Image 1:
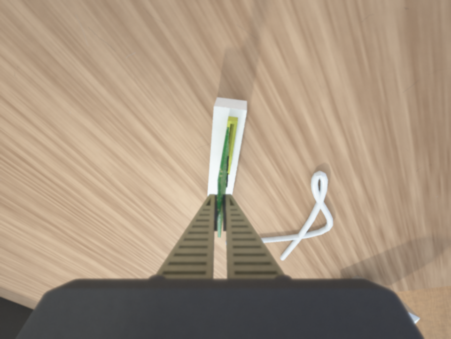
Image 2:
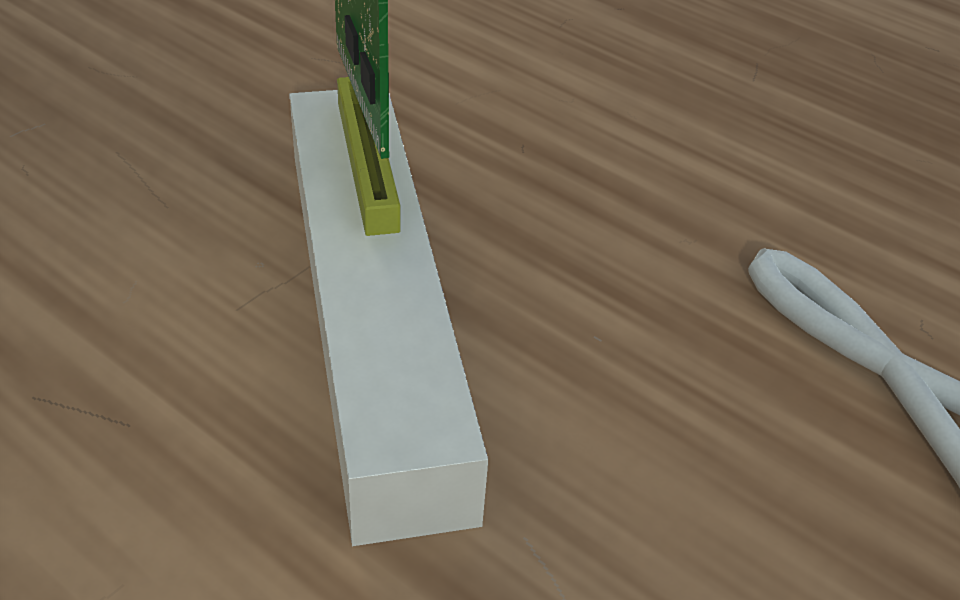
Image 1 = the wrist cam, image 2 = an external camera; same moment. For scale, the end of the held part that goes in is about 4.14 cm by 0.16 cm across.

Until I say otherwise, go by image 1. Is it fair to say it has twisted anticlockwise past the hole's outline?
Yes
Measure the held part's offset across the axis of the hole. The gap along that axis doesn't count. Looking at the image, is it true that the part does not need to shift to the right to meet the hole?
No
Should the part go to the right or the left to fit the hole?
It should go to the right.
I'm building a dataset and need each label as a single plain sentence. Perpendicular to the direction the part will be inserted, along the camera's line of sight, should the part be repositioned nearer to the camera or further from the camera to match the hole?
It should be repositioned further from the camera.
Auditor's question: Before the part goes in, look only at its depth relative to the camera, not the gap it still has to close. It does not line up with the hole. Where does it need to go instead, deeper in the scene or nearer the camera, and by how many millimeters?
Deeper in the scene, 2 mm
